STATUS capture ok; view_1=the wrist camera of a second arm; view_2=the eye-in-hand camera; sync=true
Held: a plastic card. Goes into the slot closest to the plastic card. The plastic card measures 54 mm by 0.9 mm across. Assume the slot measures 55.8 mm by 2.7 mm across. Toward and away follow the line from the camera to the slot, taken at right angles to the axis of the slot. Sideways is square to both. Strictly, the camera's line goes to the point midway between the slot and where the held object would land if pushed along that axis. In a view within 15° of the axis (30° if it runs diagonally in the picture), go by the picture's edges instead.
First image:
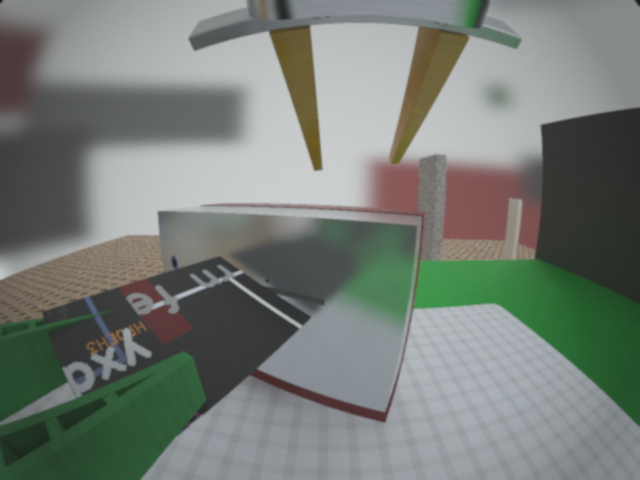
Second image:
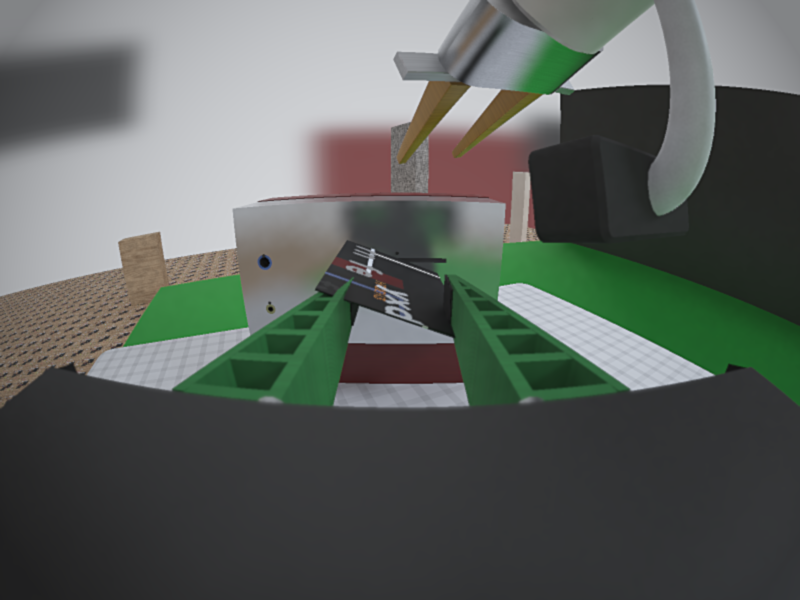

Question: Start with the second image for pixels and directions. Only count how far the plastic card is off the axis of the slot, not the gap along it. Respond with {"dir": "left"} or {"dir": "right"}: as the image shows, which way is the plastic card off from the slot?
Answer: {"dir": "left"}
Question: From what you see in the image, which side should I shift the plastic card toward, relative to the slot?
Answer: The right
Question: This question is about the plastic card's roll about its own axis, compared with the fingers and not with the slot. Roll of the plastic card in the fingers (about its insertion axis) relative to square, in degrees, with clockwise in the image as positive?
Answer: 21°
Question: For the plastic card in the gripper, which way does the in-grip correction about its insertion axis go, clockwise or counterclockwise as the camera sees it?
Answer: counterclockwise
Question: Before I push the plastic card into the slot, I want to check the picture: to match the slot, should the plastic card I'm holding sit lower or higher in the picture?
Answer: lower
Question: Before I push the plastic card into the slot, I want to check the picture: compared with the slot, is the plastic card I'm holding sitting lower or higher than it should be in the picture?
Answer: higher
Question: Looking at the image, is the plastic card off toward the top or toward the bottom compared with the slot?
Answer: It's off toward the top of the image.
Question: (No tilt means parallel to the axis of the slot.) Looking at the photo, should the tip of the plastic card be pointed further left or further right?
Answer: It should be pointed further right.
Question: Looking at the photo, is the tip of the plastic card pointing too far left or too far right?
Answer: It's pointing too far left.
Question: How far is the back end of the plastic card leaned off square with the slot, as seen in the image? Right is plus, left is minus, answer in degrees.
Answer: 2°
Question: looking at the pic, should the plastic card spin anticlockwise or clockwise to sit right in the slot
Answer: anticlockwise
